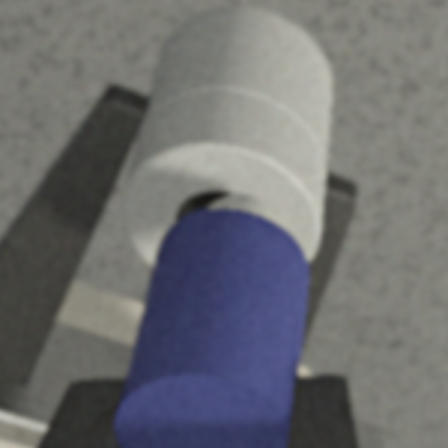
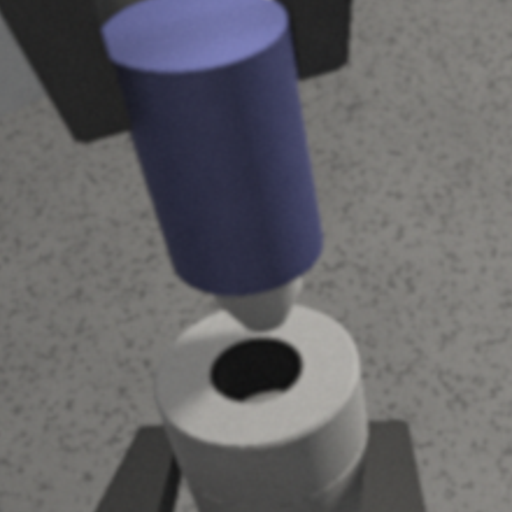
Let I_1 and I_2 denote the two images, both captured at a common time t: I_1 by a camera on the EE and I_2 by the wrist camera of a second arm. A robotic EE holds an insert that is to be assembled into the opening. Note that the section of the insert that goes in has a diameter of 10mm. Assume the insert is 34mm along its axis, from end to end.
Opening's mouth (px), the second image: (256, 369)
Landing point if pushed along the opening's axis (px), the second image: (269, 335)
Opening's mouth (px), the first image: (221, 225)
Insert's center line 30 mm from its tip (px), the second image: (205, 74)
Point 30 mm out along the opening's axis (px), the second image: (198, 141)
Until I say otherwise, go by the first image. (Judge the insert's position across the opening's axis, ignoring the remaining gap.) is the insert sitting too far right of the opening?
yes
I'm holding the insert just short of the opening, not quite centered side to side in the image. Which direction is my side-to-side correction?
Leftward.
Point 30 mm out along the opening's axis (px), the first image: (188, 415)
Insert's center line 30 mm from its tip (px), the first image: (210, 400)
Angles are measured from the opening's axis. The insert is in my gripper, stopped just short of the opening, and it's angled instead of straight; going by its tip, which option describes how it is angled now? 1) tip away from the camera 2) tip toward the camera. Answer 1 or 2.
1
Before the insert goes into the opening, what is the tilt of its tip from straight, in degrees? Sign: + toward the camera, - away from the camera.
-2°
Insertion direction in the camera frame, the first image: [-0.04, -0.73, 0.68]
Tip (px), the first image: (242, 212)
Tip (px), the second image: (264, 317)
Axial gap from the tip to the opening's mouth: 3.0 mm
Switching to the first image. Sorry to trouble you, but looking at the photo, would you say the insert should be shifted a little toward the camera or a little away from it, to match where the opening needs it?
away
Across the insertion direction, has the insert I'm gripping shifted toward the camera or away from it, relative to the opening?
It has shifted toward the camera.
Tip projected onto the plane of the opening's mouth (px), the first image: (245, 195)
